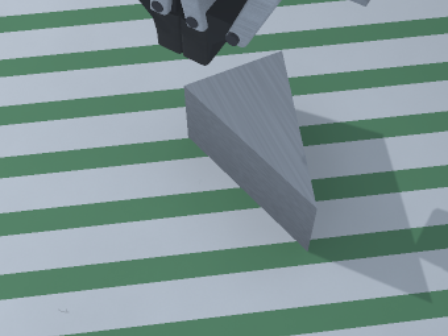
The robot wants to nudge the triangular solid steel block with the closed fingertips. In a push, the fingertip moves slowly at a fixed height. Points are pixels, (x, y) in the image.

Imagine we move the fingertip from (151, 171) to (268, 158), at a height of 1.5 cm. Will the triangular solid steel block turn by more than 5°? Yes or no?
Yes

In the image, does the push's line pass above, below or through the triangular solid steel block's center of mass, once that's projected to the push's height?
Below it

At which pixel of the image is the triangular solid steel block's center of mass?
(257, 137)
